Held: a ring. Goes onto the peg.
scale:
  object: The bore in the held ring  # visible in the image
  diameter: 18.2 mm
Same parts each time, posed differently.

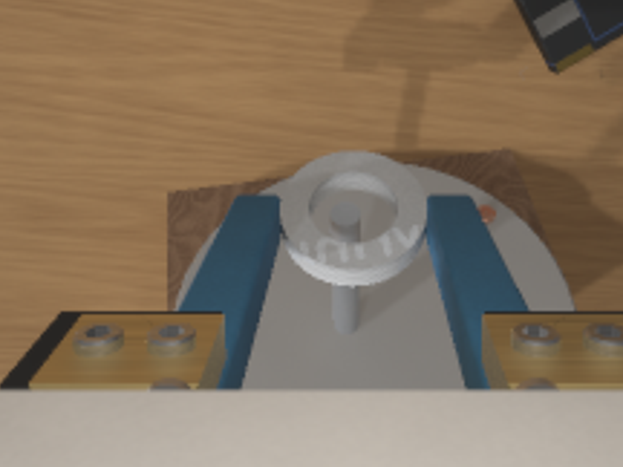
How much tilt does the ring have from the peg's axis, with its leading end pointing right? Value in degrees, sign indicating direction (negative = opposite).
0

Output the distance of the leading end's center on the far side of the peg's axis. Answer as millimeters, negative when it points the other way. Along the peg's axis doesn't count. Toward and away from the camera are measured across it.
-3.0

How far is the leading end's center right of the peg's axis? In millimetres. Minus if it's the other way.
1.7

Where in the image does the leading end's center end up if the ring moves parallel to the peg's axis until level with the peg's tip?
(353, 225)

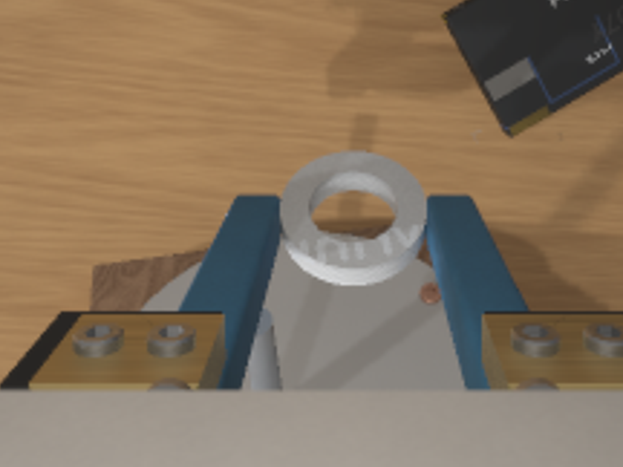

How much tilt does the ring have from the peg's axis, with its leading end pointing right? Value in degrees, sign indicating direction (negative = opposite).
0

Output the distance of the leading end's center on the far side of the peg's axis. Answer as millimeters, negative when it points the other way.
19.0

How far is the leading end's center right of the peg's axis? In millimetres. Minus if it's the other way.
20.9

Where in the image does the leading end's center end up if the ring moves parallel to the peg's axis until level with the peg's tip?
(353, 231)

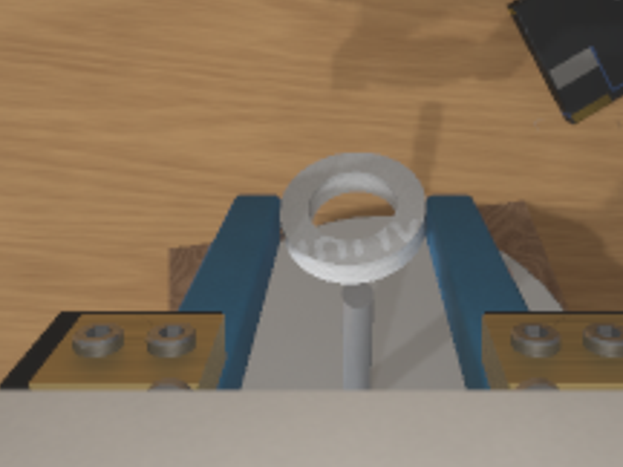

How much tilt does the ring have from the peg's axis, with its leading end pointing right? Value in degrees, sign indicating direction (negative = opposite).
5

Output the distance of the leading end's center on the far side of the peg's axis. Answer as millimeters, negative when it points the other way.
13.8

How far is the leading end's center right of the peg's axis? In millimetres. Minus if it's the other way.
-0.7

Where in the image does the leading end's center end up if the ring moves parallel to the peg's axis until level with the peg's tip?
(354, 238)

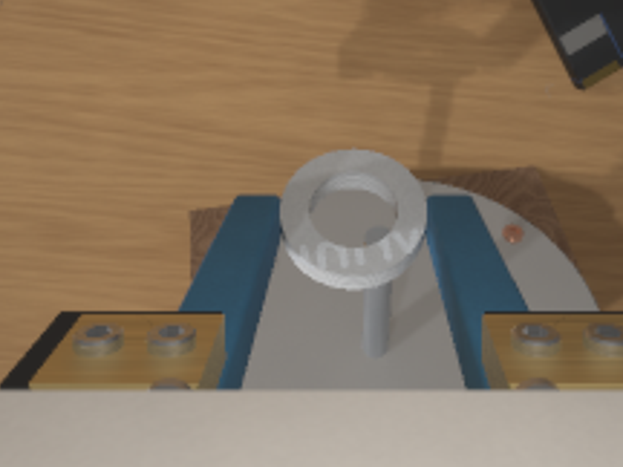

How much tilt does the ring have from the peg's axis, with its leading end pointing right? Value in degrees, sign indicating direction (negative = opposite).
-1

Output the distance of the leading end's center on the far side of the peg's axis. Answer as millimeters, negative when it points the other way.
2.3

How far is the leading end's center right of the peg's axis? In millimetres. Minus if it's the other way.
-5.6

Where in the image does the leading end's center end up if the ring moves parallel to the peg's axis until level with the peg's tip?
(353, 229)

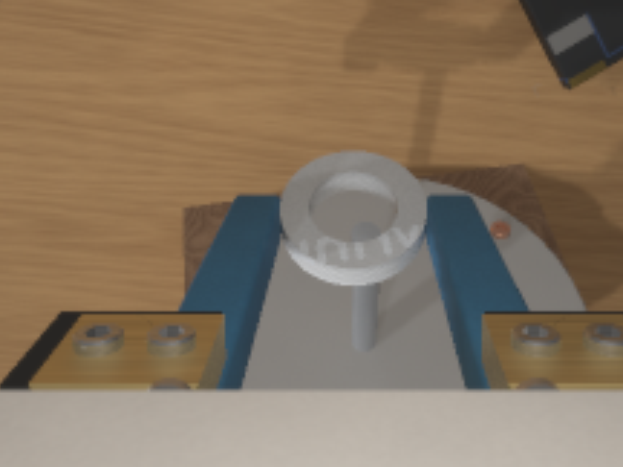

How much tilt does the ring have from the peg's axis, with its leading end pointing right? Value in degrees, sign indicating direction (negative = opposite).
0

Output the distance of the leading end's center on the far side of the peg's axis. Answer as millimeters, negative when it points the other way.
-0.8

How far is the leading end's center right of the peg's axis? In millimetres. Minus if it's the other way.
-2.7

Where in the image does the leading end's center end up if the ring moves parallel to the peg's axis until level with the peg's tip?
(353, 236)
